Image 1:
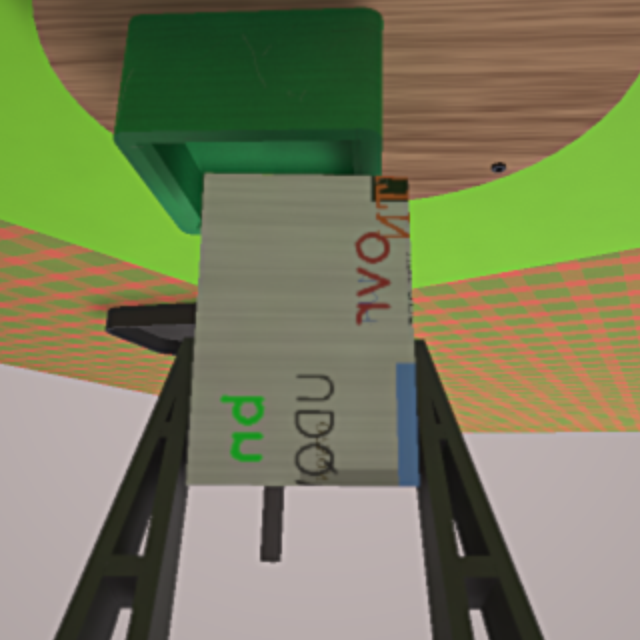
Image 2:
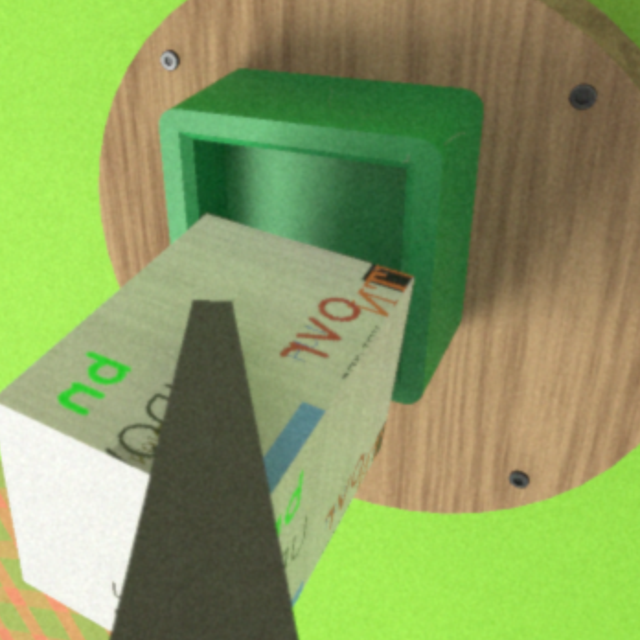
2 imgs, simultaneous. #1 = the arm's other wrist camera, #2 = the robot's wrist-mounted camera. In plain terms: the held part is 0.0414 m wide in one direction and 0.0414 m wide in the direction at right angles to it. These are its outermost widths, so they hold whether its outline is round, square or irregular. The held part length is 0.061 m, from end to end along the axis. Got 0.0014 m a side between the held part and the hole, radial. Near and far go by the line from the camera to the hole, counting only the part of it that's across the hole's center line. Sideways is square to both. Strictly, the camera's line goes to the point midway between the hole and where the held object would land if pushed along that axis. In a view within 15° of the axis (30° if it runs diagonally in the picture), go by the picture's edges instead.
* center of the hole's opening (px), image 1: x=264, y=191
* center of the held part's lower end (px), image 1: x=306, y=215
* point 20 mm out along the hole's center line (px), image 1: x=260, y=268
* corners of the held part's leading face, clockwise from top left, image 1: x=204, y=173, x=408, y=176, x=383, y=247, x=227, y=245
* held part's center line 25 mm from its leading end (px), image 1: x=305, y=318
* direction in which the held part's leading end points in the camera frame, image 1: [0.01, -0.96, 0.27]
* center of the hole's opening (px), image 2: x=289, y=258
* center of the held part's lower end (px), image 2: x=295, y=332
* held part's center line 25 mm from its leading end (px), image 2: x=236, y=407
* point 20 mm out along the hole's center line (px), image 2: x=244, y=307
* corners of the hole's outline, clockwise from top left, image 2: x=187, y=141, x=403, y=172, x=391, y=375, x=202, y=325
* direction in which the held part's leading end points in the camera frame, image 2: [0.51, -0.48, 0.71]
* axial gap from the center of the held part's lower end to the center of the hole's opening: 8 mm
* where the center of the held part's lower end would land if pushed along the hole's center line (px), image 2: x=312, y=310
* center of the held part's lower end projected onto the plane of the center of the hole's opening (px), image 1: x=307, y=182

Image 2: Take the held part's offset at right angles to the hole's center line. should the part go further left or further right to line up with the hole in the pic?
further left

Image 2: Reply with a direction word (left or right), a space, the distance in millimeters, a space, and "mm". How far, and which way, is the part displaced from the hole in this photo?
right 10 mm

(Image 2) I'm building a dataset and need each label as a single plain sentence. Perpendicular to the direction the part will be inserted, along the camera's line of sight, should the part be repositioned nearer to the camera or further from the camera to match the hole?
It should be repositioned nearer to the camera.

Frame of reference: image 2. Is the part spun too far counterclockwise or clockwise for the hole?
Clockwise

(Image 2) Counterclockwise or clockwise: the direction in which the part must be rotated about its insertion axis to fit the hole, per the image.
counterclockwise

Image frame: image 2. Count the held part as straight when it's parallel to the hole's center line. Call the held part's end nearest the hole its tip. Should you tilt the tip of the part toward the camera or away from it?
away

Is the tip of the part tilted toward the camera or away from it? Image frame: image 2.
toward
